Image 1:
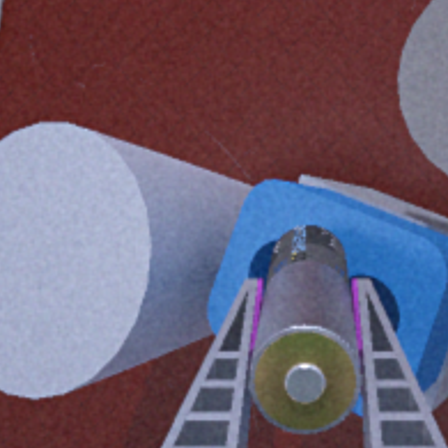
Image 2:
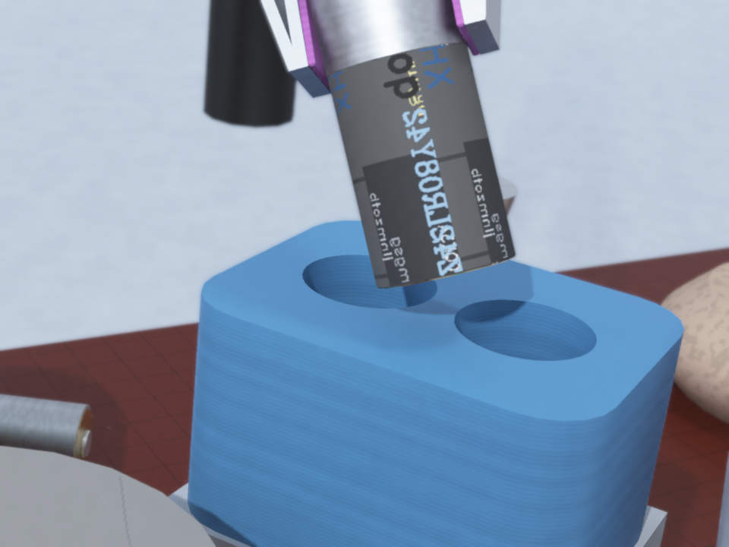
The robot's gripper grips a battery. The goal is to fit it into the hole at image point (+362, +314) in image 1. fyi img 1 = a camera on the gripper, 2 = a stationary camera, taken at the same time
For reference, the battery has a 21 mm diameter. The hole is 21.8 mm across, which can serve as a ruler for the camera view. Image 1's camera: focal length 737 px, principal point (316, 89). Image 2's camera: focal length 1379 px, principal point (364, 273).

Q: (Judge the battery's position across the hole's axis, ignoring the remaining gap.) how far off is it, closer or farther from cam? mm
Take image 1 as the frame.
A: farther, 10 mm
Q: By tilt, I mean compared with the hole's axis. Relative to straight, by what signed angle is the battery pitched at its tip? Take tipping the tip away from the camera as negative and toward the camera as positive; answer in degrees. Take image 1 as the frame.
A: -19°
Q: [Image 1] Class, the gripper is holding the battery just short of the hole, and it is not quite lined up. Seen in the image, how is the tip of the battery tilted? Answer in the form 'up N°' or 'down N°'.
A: up 20°
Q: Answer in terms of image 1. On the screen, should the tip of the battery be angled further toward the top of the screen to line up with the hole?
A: No
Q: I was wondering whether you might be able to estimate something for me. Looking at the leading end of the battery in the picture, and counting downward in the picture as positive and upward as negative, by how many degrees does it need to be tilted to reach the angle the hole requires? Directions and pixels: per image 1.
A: +20°
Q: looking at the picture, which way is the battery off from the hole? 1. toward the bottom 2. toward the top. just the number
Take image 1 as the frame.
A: 2
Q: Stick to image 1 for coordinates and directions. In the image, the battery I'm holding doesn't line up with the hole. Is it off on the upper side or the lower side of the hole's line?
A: upper
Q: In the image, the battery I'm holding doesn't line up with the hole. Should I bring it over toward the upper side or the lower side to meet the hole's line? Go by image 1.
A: lower
